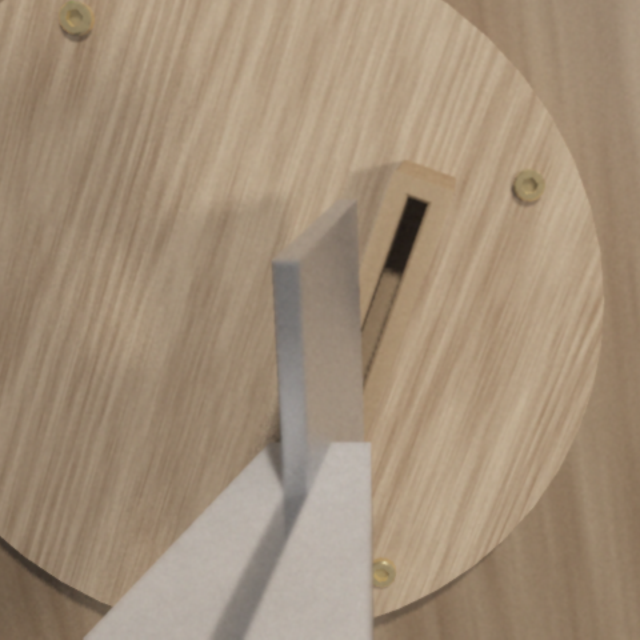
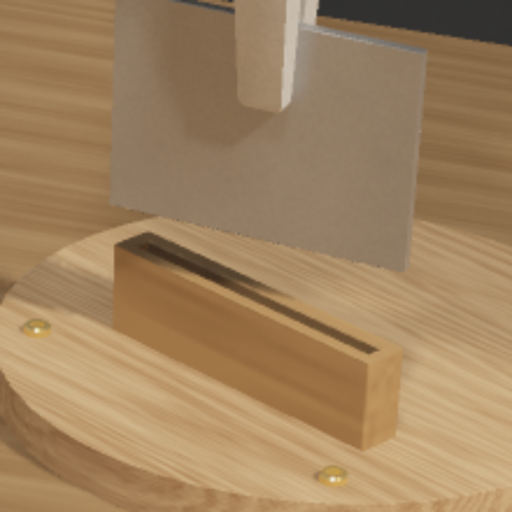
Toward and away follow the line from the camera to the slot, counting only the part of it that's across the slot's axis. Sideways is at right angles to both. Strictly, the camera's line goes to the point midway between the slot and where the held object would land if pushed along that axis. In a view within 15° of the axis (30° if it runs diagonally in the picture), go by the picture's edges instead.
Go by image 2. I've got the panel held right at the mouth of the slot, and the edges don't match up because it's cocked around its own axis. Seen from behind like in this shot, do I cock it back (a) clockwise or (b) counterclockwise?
a
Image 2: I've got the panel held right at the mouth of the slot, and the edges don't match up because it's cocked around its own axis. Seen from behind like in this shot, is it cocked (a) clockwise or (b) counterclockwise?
b
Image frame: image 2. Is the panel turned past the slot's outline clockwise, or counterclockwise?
counterclockwise
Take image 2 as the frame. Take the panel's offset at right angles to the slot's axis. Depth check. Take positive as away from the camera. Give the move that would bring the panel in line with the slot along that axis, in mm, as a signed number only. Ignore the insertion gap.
+1.4
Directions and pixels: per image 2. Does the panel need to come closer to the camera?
No.
